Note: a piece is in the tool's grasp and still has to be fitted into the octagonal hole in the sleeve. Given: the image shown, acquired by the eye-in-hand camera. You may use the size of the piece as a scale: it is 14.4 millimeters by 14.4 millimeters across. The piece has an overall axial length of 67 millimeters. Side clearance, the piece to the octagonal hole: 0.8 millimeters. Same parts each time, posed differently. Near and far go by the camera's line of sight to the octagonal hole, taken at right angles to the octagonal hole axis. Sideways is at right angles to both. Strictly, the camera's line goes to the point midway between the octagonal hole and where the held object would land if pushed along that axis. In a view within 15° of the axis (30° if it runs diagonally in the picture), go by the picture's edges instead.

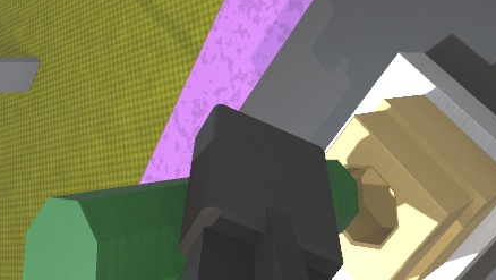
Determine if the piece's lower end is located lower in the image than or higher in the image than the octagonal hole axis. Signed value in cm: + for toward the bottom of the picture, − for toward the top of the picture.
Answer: -0.45
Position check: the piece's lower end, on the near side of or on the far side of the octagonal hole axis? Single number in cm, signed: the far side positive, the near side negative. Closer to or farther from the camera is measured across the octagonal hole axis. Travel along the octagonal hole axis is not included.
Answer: 0.04
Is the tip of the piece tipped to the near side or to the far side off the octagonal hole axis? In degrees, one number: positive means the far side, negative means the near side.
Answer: 4.5
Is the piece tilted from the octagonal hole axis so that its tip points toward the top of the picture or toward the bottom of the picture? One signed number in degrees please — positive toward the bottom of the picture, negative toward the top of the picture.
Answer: 2.0
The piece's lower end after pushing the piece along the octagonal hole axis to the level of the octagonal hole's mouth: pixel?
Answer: (352, 186)

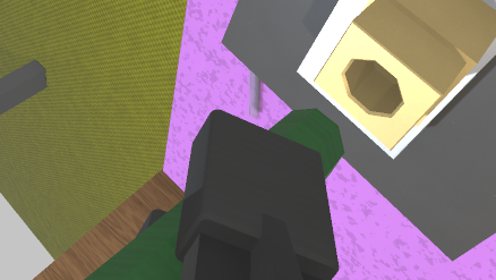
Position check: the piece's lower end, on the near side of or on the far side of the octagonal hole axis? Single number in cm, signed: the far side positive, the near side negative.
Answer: -0.49
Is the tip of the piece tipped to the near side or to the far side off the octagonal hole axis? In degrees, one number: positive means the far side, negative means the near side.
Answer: 21.9
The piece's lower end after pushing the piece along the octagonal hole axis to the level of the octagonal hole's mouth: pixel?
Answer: (374, 73)

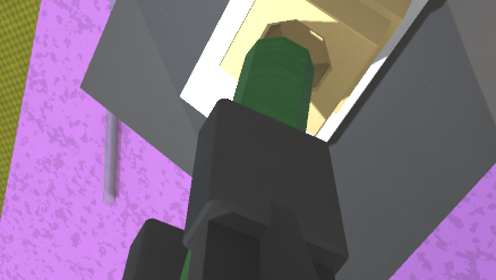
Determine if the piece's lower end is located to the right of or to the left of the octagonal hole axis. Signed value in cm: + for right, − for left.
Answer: -0.14
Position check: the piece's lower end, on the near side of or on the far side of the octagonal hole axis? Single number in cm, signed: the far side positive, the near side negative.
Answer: 0.12
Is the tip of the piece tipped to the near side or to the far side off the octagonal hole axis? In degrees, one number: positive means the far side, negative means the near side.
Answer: -9.2
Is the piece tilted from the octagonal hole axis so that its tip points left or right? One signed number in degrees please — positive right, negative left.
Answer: -20.0
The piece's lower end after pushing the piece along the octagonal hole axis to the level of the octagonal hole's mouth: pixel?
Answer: (284, 57)

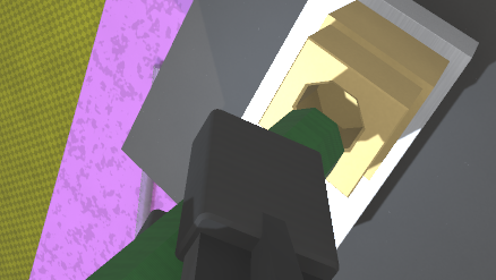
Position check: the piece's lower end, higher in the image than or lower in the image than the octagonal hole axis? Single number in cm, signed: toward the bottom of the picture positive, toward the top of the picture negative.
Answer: 0.17
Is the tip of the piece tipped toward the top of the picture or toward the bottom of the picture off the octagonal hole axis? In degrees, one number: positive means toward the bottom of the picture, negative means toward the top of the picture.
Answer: -0.2
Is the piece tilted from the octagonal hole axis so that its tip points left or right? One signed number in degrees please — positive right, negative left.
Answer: -0.2
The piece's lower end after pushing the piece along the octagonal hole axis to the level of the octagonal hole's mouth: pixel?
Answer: (327, 124)

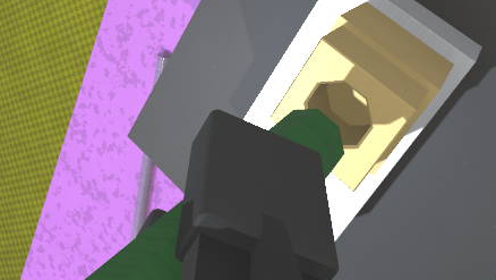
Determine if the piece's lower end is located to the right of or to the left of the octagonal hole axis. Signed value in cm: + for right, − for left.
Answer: 0.00
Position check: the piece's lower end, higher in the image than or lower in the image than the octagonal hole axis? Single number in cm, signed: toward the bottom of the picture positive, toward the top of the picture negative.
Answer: 0.00
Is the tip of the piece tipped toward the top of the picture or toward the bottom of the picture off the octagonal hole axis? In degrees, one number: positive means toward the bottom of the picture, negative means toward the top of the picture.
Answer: 0.0
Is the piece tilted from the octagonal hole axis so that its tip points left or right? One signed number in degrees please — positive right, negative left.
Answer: 0.0
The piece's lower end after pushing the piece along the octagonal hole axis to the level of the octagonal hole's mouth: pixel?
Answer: (337, 114)

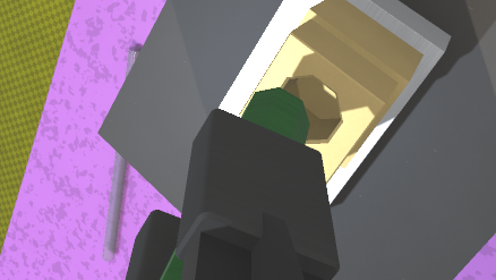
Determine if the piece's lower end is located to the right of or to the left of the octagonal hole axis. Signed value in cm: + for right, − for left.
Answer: -0.31
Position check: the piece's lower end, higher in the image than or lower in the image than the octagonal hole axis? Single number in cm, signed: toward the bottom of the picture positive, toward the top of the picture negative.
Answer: -0.22
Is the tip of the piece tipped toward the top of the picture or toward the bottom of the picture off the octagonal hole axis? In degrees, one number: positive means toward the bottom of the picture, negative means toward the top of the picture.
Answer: -5.7
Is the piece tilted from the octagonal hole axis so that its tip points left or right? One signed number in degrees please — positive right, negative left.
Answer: -12.2
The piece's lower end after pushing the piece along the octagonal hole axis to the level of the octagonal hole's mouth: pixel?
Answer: (295, 99)

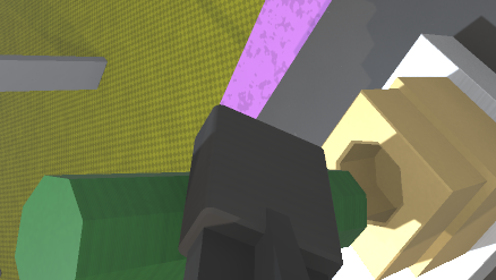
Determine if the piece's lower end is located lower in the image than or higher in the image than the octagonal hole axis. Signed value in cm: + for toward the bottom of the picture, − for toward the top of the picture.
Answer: 0.31
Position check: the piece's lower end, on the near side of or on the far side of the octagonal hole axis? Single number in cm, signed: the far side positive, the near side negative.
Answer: 0.32
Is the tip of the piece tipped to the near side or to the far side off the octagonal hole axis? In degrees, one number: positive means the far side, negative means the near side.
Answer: 7.4
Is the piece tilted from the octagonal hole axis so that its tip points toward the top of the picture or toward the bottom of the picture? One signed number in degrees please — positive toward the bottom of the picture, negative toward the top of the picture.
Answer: 4.3
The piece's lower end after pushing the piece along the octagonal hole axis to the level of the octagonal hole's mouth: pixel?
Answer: (360, 199)

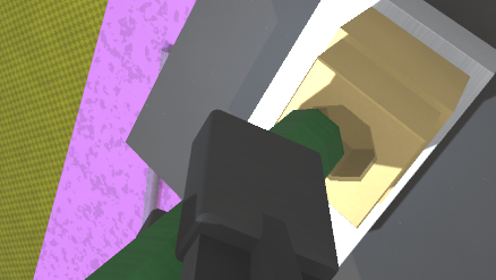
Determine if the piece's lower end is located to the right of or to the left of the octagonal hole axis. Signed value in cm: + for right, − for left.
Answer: -0.43
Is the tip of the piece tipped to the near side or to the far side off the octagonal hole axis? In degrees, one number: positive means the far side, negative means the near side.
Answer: 3.1
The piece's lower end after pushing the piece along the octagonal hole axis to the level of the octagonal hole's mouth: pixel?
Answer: (315, 136)
